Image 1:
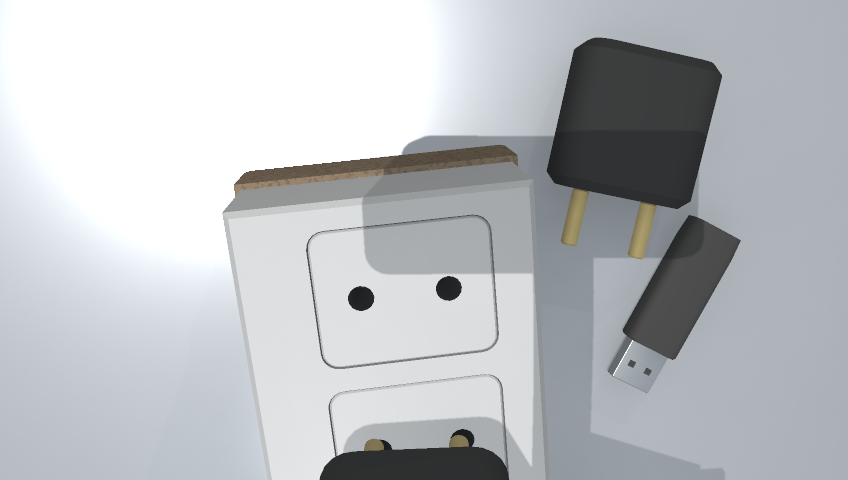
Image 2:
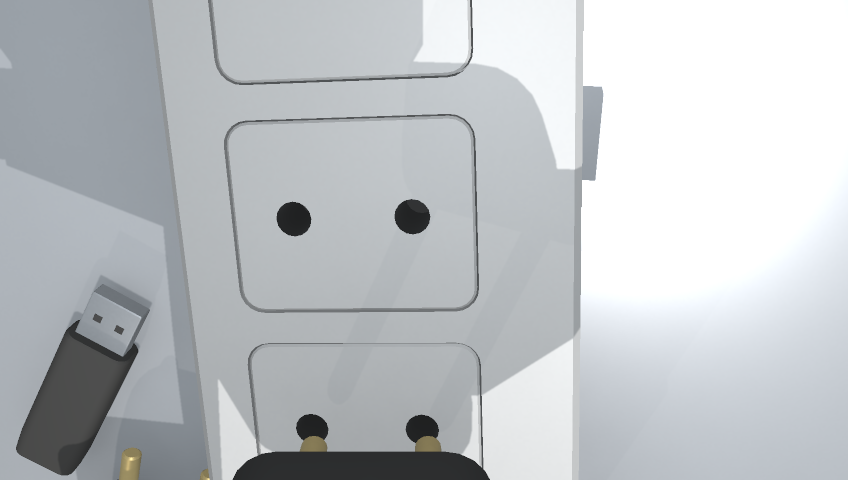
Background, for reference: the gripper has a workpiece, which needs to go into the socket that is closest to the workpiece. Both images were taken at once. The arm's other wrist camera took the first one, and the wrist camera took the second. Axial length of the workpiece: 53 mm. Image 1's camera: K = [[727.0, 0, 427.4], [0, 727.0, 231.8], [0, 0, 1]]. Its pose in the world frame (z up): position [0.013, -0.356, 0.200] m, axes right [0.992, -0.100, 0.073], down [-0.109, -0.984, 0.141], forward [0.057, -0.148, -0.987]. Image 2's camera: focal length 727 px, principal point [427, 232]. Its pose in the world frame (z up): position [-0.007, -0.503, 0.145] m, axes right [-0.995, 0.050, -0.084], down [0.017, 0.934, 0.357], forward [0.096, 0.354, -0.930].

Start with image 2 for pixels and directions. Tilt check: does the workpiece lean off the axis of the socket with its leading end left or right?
left
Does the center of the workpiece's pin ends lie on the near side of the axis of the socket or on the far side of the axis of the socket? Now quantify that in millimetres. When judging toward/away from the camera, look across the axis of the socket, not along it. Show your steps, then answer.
Image 2: leading end at [371, 446], socket at [366, 429]
Image 1: leading end at [416, 444], socket at [421, 445]
Let g be the gap along the axis, d the offset away from image 2's camera, and s the offset to the right in image 2
s ≈ 1.6 mm
In image 2 it looks 2.3 mm out along the axis: 0.52 g + 0.86 d - 0.01 s = 2.3
In image 1 it looks -0.4 mm out along the axis: 0.52 g - 0.8 d - 0.31 s = -0.4
Solving: g = 2.2 mm, d = 1.3 mm
Answer: far side, 1.3 mm
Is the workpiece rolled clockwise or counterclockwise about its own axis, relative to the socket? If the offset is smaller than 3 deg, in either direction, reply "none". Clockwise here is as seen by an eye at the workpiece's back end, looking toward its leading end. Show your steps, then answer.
Across its leading end, its midline runs from [302, 446] to [440, 446]
Matched to the socket, that would run from [302, 448] to [440, 443]
So it's rolled about 2° clockwise
Answer: none
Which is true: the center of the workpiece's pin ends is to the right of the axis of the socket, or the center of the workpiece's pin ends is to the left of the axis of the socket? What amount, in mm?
right, 1.6 mm
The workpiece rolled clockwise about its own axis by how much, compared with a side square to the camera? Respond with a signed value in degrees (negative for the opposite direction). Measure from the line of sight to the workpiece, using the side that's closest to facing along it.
-8
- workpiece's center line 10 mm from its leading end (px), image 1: [415, 469]
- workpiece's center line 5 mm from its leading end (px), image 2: [369, 462]
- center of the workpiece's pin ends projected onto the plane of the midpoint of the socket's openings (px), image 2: [373, 438]
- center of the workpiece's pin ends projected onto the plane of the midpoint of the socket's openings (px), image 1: [415, 438]
